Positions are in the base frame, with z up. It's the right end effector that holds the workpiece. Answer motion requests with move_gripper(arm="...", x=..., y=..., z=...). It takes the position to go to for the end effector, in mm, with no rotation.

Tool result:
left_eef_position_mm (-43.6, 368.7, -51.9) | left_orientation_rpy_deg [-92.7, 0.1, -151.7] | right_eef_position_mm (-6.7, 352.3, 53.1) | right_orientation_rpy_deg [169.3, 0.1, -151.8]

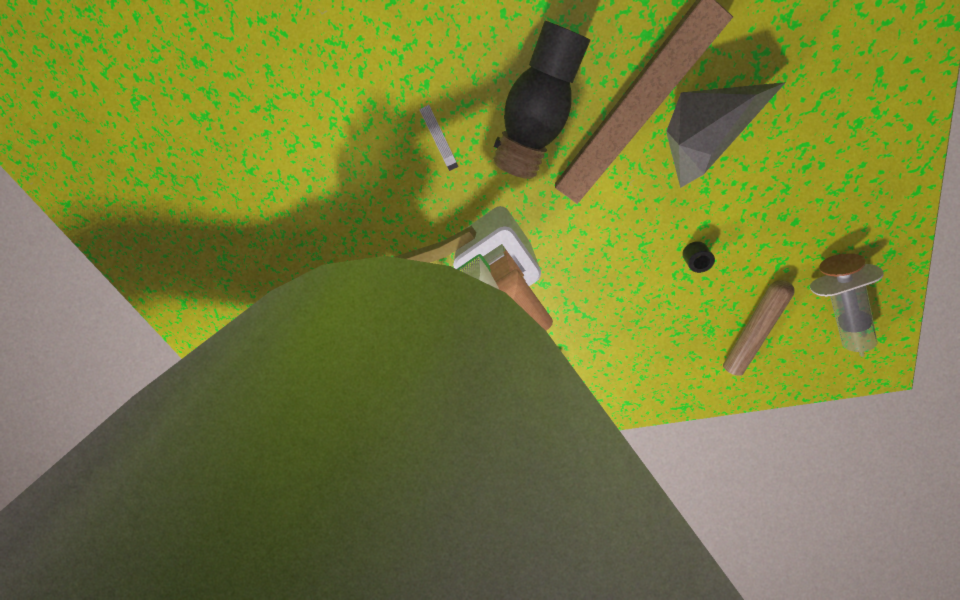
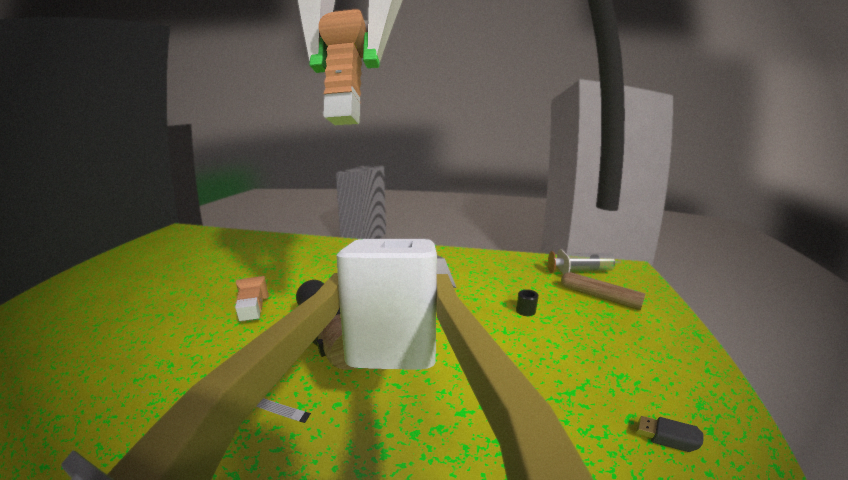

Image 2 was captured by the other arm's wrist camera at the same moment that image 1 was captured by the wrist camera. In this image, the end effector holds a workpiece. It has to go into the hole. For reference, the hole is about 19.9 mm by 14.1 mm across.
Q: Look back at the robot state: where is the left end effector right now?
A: (-43.6, 368.7, -51.9)
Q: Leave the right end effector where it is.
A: move_gripper(arm="right", x=-6.7, y=352.3, z=53.1)
